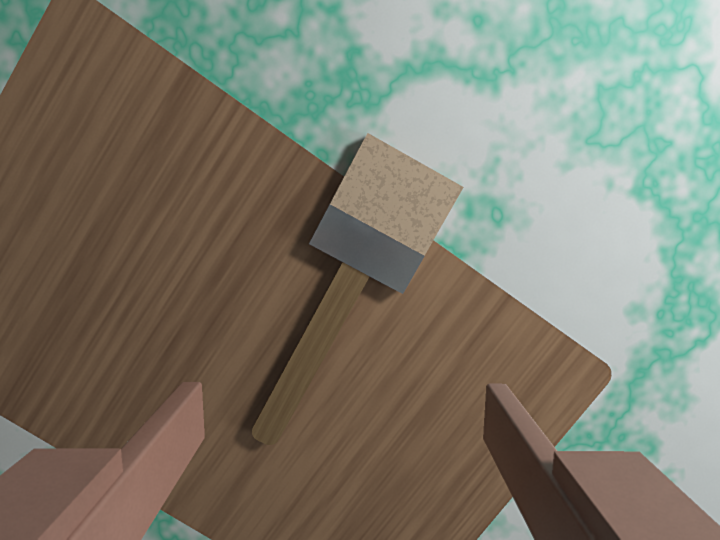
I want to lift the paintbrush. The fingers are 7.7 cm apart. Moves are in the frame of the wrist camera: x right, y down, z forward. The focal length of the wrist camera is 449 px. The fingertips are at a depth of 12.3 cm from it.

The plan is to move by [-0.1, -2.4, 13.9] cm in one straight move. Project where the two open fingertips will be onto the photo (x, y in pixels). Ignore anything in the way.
[285, 294] and [417, 295]

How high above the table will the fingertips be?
1.7 cm

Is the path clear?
Yes

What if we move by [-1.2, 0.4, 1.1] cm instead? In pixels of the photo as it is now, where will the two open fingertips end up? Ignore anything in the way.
[175, 414] and [433, 415]

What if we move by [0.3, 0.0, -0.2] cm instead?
[212, 413] and [497, 414]

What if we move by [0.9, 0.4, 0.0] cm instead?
[236, 425] and [517, 427]

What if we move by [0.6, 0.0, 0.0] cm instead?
[226, 410] and [507, 412]

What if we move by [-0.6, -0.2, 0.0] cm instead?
[183, 404] and [464, 405]

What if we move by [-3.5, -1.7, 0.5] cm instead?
[87, 347] and [358, 349]

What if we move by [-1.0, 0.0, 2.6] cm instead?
[198, 386] and [431, 387]
